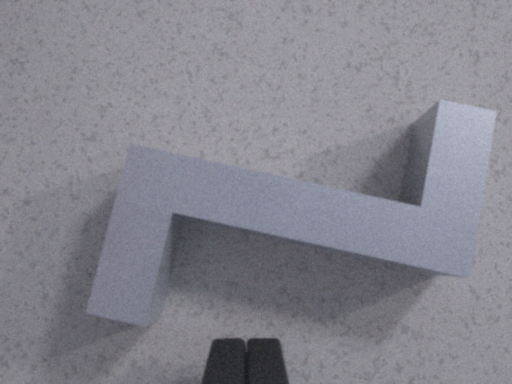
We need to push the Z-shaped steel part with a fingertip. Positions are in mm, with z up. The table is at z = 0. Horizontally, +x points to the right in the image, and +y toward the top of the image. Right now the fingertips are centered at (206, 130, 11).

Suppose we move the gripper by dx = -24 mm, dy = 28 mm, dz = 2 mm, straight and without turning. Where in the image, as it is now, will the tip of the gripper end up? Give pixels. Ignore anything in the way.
(163, 270)

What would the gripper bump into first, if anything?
The Z-shaped steel part

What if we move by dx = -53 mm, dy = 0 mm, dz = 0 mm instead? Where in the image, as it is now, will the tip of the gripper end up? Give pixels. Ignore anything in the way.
(63, 368)

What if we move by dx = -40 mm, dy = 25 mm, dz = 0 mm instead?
(111, 279)

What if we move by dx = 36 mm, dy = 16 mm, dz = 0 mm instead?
(368, 311)

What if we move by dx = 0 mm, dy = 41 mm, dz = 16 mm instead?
(245, 223)
